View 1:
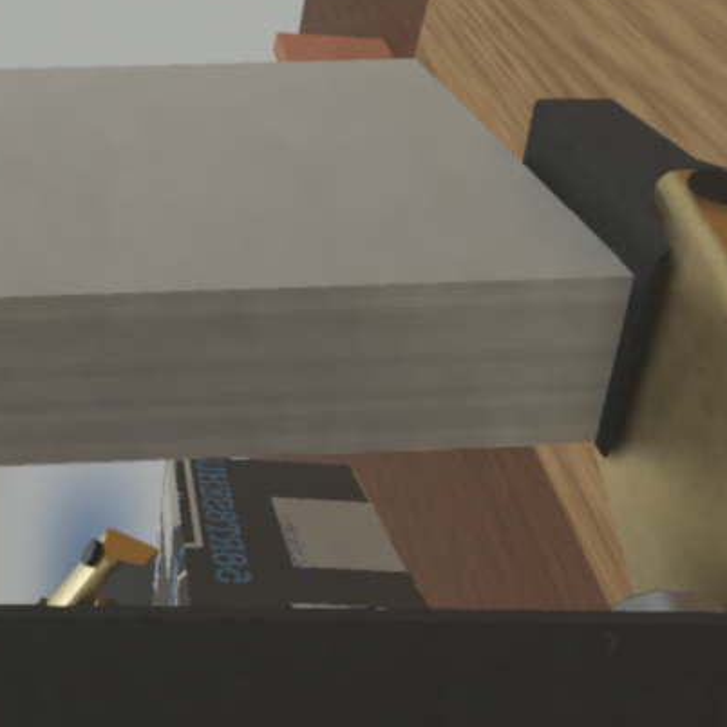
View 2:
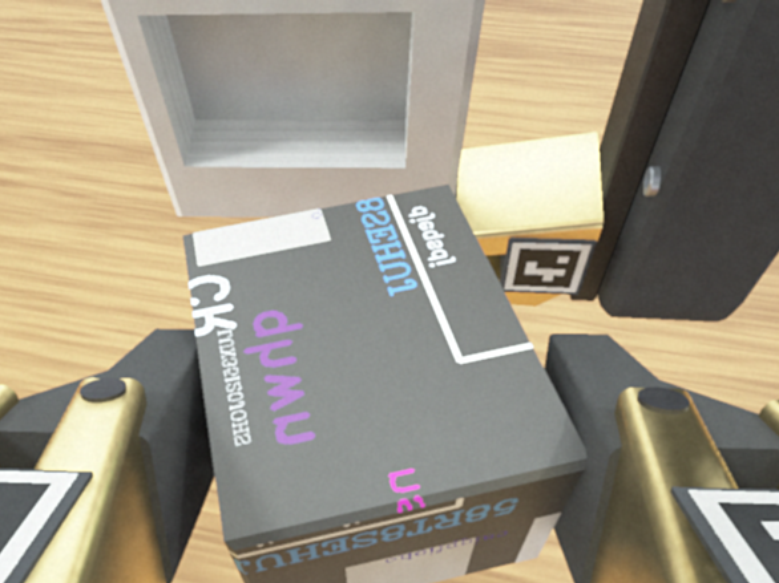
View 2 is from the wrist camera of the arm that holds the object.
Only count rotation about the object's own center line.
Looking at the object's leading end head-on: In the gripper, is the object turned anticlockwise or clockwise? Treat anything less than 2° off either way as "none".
none
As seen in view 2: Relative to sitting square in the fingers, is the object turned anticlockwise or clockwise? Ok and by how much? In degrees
Anticlockwise, 0.9°
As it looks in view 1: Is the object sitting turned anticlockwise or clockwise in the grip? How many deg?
Clockwise, 0.9°
